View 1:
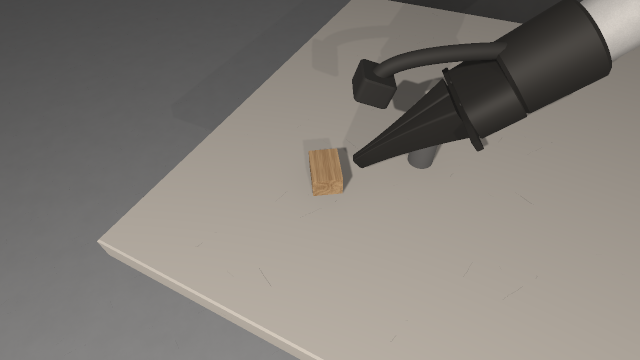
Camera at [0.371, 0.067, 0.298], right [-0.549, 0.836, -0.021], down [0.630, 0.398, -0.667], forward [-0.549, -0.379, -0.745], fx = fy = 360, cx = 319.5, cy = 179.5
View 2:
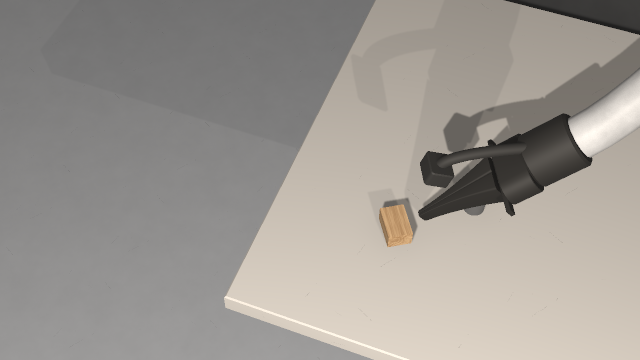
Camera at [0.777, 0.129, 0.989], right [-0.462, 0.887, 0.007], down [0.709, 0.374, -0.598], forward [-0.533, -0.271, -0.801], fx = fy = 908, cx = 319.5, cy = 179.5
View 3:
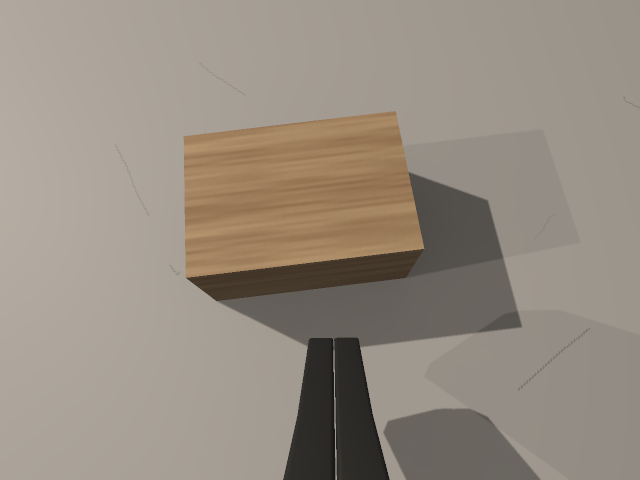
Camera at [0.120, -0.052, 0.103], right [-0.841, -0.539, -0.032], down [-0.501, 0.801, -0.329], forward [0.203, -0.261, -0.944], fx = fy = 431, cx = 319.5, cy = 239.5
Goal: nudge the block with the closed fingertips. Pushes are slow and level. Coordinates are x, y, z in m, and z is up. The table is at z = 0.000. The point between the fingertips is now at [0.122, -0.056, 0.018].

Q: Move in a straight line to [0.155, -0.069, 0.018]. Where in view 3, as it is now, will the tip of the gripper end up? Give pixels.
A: [235, 223]

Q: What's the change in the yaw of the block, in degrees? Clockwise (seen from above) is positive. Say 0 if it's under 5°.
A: 31
